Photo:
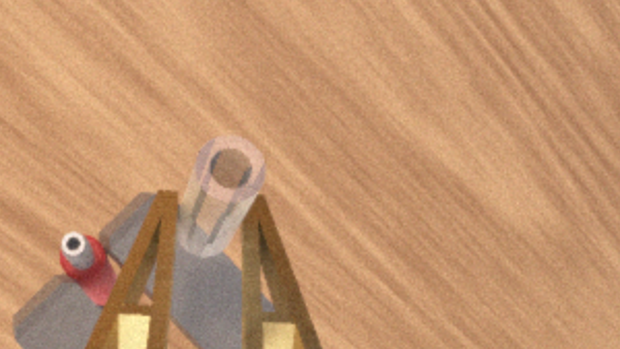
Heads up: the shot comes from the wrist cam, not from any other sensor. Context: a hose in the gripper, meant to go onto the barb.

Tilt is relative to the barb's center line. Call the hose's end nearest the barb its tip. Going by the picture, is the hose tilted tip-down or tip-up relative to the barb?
tip-down
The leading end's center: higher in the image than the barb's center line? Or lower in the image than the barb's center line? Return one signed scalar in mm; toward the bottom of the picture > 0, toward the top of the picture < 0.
0
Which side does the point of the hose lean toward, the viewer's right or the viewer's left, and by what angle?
The viewer's left, 5°
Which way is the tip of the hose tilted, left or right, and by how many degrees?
Left, 5 degrees
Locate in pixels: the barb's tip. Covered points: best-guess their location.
[73, 243]
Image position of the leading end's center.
[203, 229]
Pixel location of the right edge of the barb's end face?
[84, 243]
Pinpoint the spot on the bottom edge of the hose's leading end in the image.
[204, 257]
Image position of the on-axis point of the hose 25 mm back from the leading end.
[230, 169]
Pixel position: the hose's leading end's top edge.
[202, 201]
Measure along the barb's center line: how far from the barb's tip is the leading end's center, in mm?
Hard to tell from nearly end-on: about 9 to 24 mm. A look from the side would help.
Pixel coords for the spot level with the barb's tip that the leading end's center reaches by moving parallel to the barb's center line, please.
[200, 242]
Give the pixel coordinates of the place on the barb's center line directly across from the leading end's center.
[64, 230]
